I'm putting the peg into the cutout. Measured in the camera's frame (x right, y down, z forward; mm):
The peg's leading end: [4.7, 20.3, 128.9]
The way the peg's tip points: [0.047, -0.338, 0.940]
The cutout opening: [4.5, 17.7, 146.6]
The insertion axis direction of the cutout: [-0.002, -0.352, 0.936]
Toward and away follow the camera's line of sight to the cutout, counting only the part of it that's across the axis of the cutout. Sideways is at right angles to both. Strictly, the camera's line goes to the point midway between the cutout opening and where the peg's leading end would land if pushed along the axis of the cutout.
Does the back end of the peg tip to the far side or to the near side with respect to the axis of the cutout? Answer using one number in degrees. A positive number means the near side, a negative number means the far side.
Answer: 1

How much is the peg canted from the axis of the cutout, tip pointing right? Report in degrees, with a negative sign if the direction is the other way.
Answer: 3

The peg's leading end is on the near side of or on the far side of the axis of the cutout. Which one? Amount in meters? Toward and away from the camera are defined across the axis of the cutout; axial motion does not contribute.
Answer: Near side, 0.004 m
